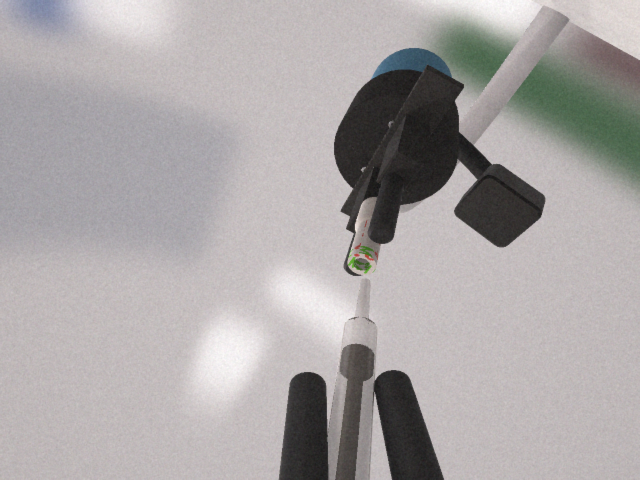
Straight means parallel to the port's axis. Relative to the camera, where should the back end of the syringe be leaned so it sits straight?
Away from the camera
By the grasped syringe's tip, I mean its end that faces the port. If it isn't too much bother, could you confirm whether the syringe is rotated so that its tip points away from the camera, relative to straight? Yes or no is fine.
Yes
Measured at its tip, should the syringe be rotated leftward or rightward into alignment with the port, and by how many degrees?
Rightward, 5°
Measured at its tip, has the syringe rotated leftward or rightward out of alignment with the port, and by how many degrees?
Leftward, 5°
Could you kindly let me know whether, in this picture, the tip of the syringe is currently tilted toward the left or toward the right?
The tip is tilted toward the left.
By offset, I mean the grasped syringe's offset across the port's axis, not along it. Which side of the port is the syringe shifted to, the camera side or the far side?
The far side, 1 mm.
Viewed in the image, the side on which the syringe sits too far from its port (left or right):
Right
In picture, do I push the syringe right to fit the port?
No
